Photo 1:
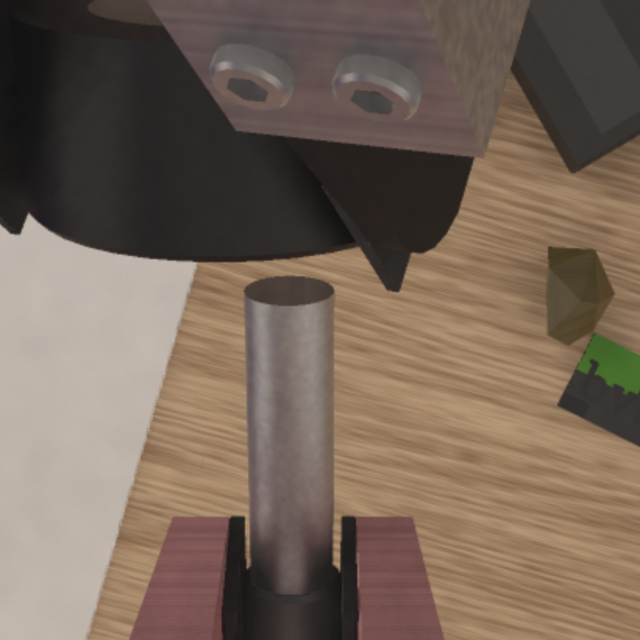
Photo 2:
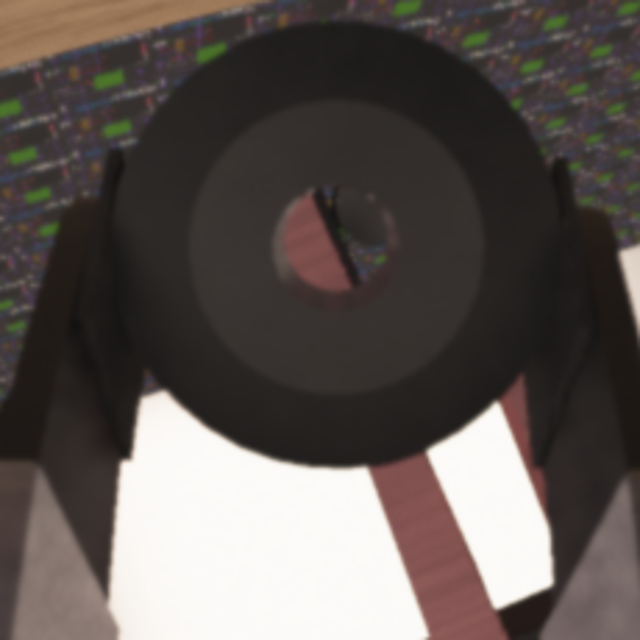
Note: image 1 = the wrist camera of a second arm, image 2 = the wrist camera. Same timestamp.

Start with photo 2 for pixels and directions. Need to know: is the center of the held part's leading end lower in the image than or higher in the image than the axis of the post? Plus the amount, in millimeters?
3.0 mm lower

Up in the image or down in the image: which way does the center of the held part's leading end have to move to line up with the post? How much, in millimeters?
3.0 mm up
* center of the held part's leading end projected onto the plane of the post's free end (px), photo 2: x=336, y=234
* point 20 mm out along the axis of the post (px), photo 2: x=386, y=210
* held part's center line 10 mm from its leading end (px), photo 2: x=336, y=243
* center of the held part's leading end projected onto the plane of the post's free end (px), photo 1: x=234, y=293
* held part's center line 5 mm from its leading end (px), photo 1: x=230, y=149
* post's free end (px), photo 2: x=377, y=206
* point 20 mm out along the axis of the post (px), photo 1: x=287, y=85
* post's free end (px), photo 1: x=289, y=290
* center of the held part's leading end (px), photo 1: x=231, y=201
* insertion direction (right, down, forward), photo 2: [-0.03, -0.14, 0.99]

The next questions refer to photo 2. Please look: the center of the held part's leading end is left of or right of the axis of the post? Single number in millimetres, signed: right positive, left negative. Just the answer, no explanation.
-4.5

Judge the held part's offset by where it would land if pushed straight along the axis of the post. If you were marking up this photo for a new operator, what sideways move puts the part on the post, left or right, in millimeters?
Right, 4.5 mm
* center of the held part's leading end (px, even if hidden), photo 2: x=336, y=238
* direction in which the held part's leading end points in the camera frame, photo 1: [0.00, 0.91, 0.41]
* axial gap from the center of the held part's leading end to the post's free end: 9.3 mm

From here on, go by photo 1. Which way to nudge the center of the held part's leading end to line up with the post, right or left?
right

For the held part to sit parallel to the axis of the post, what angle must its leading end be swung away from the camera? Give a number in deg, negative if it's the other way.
0
